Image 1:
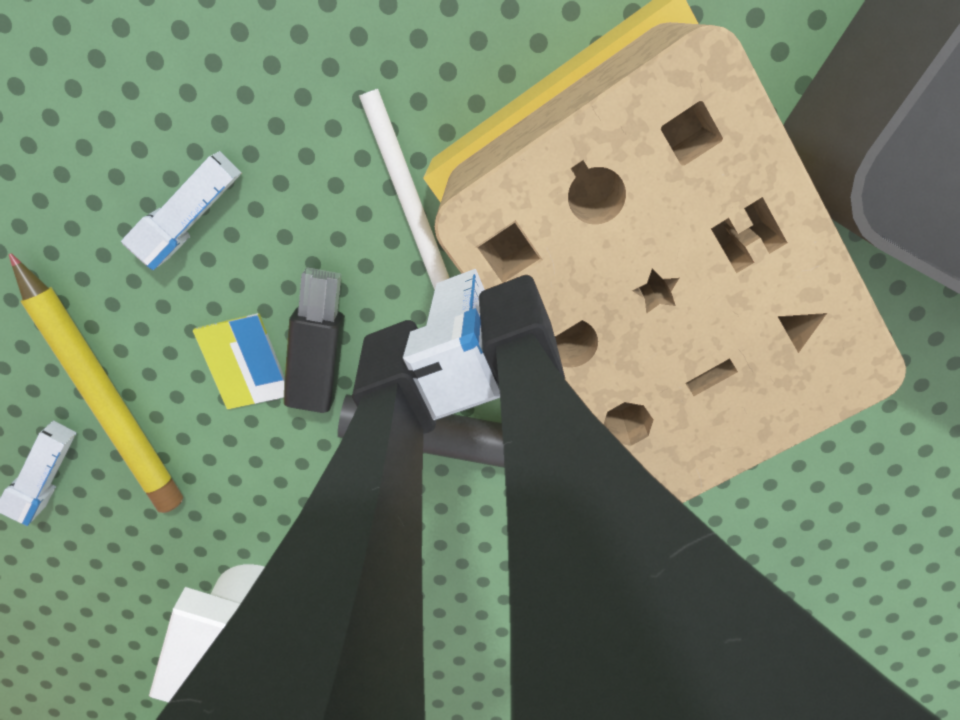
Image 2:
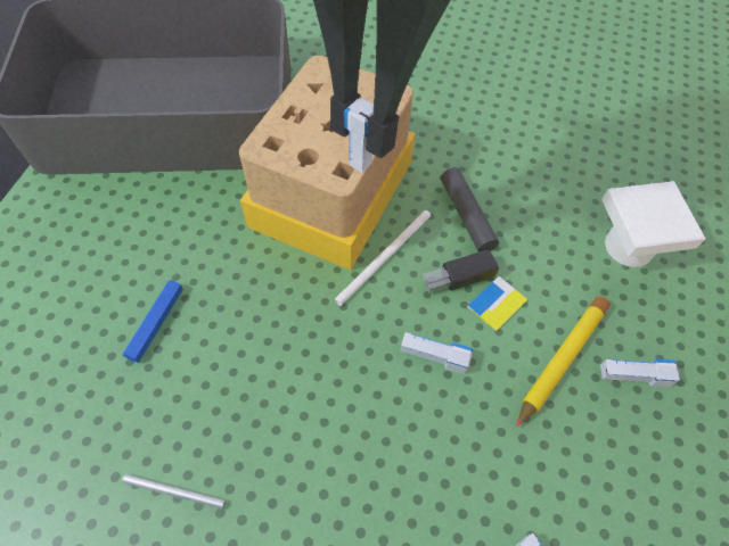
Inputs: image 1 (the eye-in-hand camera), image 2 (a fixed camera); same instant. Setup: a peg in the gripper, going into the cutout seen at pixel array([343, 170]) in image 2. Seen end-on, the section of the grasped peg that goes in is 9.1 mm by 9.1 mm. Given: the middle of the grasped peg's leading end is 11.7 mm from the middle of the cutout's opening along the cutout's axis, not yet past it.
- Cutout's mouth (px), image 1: (508, 253)
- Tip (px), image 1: (464, 294)
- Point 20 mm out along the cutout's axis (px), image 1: (509, 282)
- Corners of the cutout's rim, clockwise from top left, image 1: (477, 248), (515, 222), (540, 259), (502, 283)
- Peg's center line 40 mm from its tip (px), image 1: (453, 375)
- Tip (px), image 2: (360, 164)
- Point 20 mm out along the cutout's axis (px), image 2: (343, 146)
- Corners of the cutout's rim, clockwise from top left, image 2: (339, 161), (355, 167), (347, 179), (331, 173)
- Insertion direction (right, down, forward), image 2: [-0.02, 0.50, 0.87]
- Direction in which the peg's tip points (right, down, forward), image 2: [-0.02, 0.50, 0.87]
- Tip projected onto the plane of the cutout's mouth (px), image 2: (360, 178)
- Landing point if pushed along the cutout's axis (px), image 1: (466, 276)
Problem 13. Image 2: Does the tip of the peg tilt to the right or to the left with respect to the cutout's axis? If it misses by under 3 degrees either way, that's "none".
none
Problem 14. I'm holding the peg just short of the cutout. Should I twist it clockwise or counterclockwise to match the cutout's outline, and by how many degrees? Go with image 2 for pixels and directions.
Counterclockwise, 12.8 degrees.
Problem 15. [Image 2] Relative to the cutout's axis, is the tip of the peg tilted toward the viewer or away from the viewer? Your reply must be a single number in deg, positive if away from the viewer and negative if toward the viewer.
0.0
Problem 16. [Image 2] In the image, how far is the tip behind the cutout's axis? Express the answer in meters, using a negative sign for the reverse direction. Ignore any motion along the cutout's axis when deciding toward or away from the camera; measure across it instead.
-0.0056
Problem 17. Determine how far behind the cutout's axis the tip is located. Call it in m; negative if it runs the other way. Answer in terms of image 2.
-0.0056
